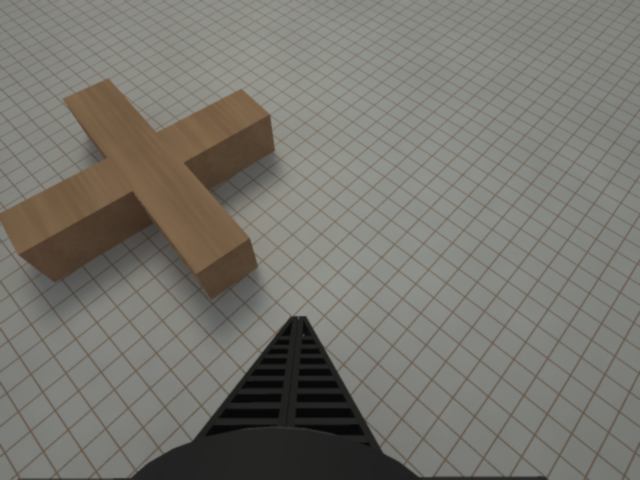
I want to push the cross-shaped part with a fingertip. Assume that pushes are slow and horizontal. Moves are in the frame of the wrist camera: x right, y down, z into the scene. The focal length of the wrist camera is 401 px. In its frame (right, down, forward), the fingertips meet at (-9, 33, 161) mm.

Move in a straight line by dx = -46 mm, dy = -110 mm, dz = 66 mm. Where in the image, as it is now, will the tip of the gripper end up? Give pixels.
(223, 104)

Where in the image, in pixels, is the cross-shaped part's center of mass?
(154, 178)

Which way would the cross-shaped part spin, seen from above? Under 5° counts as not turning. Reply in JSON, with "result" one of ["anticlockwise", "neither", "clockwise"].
{"result": "anticlockwise"}

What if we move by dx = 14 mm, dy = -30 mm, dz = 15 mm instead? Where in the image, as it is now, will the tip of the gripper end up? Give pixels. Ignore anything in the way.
(331, 247)

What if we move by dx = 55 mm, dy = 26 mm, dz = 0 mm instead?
(436, 386)
